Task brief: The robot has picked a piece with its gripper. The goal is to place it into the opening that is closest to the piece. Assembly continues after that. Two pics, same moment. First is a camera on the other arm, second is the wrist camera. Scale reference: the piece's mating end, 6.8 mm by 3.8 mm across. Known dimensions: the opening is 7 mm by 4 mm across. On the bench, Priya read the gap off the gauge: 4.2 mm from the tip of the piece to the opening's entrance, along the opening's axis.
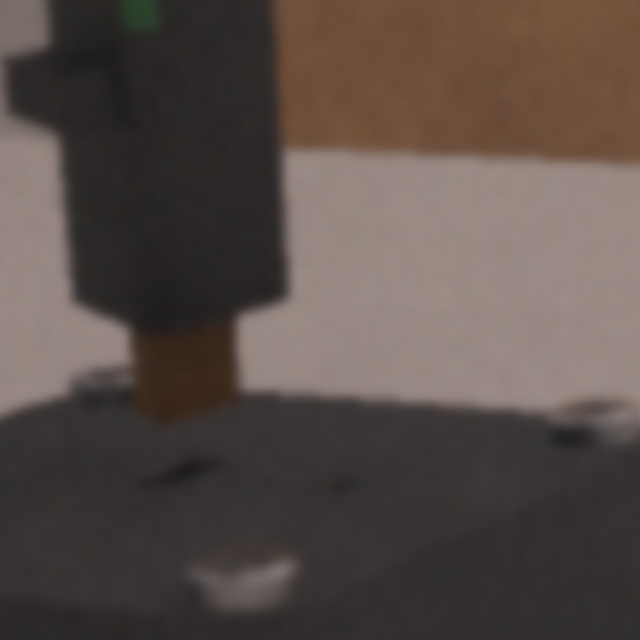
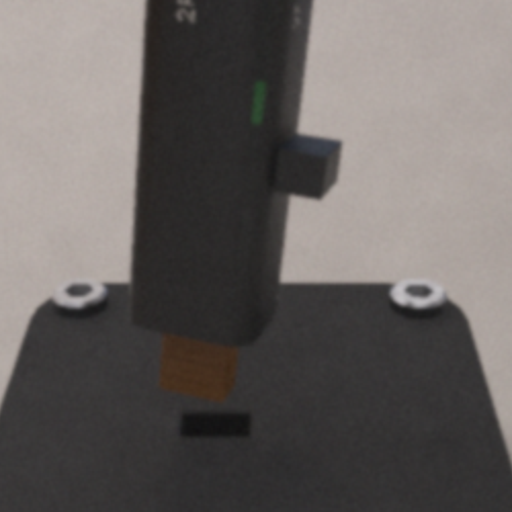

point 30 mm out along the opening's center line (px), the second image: (209, 141)

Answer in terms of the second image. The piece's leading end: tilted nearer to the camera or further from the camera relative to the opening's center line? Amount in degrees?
7° nearer

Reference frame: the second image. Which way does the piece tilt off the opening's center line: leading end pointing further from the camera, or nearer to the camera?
nearer
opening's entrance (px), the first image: (176, 471)
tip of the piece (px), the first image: (188, 406)
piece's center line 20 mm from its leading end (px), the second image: (214, 193)
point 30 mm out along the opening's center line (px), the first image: (126, 27)
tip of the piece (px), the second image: (197, 388)
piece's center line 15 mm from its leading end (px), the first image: (173, 196)
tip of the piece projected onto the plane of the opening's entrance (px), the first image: (194, 465)
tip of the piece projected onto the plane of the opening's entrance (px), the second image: (198, 422)
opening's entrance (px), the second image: (215, 423)

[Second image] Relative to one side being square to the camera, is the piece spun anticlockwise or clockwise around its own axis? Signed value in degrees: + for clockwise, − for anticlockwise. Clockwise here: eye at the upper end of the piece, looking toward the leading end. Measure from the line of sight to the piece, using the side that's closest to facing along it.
+17
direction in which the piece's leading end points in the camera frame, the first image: [0.02, 0.86, 0.51]

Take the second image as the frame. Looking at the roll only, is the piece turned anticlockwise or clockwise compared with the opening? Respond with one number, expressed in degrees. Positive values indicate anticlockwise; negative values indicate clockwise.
-16
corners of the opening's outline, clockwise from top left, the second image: (182, 411), (250, 412), (250, 435), (179, 435)

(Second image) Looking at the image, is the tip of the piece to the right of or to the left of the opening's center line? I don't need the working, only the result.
left
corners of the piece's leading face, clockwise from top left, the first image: (132, 411), (211, 386), (243, 401), (164, 427)

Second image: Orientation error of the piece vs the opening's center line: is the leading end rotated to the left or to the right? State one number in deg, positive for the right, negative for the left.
-6
